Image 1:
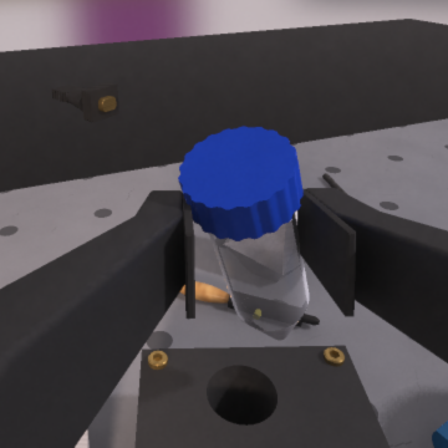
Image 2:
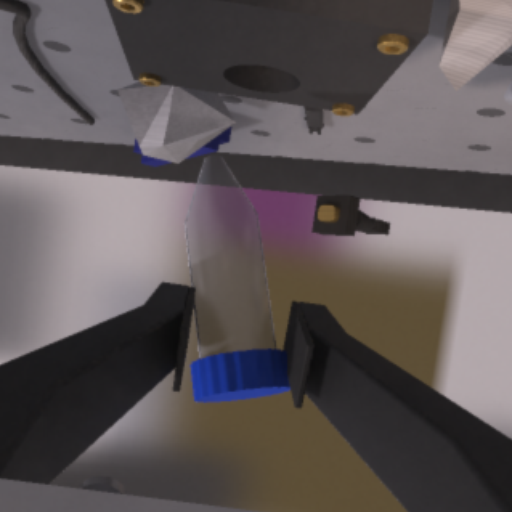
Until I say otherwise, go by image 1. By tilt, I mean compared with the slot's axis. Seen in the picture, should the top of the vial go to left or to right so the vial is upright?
right

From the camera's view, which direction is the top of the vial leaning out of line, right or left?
Left

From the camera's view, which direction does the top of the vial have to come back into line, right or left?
Right

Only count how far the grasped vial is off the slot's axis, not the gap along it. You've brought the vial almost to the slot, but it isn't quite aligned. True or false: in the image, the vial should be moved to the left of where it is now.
True

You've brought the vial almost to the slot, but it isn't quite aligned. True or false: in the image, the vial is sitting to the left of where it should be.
False

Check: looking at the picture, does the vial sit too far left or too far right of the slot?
Too far right

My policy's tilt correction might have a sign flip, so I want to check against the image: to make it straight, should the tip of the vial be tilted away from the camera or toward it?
The tip should be tilted toward the camera.

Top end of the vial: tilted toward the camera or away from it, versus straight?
Toward

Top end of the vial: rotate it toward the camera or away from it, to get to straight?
Away
